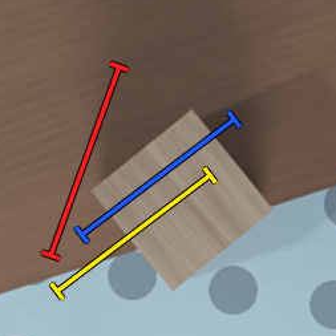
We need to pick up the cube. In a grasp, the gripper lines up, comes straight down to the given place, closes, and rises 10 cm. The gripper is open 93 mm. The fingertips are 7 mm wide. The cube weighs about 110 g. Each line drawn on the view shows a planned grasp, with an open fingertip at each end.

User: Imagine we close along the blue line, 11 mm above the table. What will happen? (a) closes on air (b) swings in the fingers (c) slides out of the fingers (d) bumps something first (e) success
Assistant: e
